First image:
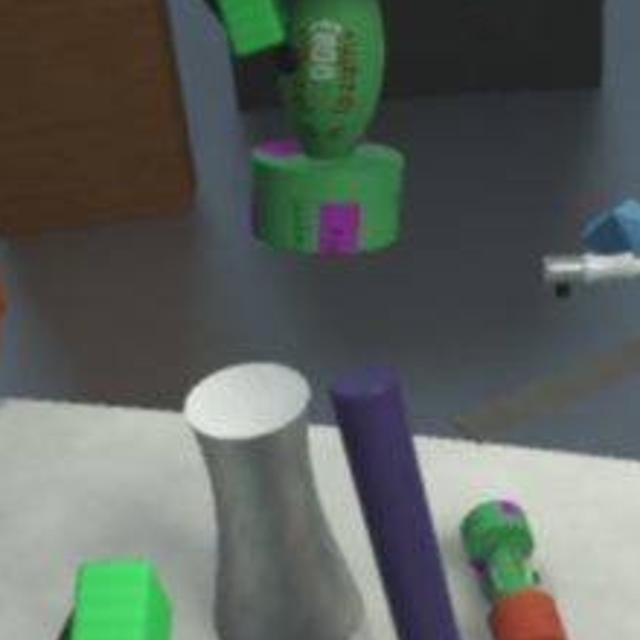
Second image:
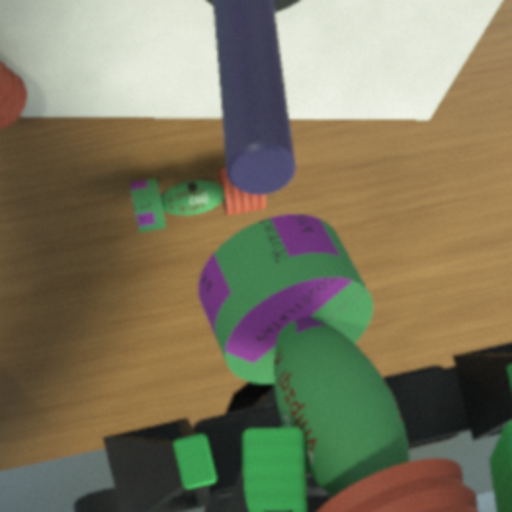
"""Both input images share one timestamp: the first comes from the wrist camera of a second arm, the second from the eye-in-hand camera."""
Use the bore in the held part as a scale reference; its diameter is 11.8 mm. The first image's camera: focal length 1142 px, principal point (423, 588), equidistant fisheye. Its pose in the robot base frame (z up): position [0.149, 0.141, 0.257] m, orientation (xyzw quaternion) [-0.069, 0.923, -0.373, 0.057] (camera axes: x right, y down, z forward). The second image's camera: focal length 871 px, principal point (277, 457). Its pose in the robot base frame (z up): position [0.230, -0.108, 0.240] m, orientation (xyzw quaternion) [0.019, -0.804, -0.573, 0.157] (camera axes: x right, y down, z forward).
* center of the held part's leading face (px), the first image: (324, 231)
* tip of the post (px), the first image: (361, 378)
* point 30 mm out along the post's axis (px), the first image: (314, 194)
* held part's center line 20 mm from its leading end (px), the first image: (330, 99)
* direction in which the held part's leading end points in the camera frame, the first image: [-0.07, 0.82, 0.57]
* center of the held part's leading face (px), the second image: (269, 270)
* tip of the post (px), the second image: (261, 172)
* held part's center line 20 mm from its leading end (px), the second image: (322, 380)
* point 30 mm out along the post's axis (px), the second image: (278, 327)
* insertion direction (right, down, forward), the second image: [-0.09, -0.89, 0.45]
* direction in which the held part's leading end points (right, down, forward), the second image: [-0.35, -0.82, 0.45]
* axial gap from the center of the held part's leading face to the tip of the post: 22.9 mm
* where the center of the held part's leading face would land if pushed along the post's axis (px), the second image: (257, 153)
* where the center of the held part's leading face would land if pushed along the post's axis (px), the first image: (359, 368)
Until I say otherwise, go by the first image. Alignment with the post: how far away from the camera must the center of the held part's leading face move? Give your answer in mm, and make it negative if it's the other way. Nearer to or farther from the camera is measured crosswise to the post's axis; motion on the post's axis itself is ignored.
-4.1
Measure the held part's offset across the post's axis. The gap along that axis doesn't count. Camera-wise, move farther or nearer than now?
Nearer
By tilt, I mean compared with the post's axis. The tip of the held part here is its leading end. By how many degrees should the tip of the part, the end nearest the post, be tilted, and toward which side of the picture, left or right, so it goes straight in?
16° to the right
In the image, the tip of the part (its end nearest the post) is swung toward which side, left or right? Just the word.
left
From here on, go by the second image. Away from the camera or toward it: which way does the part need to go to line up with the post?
away
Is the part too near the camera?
Yes
